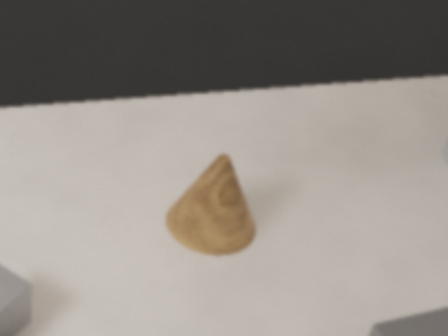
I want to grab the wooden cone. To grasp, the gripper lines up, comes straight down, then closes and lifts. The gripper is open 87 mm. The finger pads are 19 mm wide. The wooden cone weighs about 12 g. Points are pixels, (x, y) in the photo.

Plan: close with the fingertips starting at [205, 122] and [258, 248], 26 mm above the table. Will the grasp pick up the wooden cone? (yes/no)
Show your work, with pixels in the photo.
Way in: clear.
The fingers overlap it by 13 mm from their tips.
Width at the pads: 16 mm
Once gripped, the pads press on it about 25° from head-on.
Weight: about 12 g
Center of mass: [214, 206], 2 mm horizontally from the middle of where it's gripped
The pads can hold that.
Answer: yes
